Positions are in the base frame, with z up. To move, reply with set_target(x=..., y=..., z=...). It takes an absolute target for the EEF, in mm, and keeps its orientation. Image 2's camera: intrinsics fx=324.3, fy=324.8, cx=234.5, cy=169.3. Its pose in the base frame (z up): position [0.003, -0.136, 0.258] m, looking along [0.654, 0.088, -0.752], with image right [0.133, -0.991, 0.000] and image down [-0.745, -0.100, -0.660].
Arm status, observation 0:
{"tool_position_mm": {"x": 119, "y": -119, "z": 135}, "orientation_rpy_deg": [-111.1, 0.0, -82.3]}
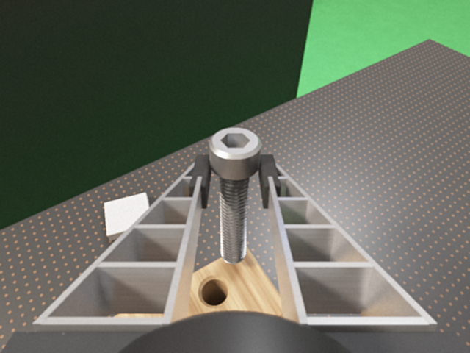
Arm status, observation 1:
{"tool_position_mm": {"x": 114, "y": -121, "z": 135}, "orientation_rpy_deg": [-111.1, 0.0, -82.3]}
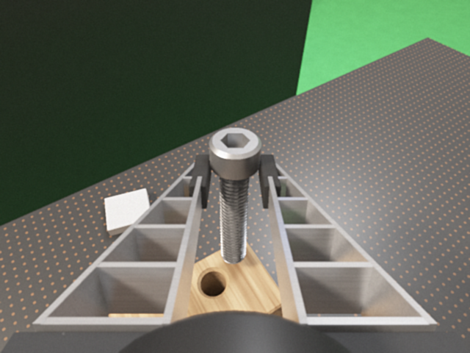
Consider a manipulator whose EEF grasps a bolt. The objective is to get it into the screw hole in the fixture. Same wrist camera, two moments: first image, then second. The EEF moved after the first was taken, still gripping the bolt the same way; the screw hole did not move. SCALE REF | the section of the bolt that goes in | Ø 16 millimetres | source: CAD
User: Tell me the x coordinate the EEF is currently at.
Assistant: 114 mm
